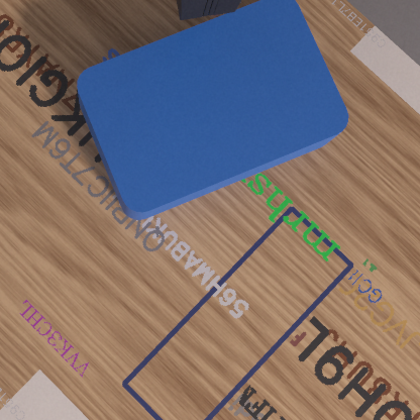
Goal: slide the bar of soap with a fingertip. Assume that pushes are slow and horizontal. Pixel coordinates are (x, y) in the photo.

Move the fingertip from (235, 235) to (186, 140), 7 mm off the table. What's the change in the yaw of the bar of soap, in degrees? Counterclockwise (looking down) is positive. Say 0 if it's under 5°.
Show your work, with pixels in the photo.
In the photo, it goes mostly up.
The center of mass is at (208, 108). Projected to the push's height, it's at (206, 112).
The push's line passes left of the center of mass.
Pushing up, left of the center of mass, turns it clockwise.
Answer: -16
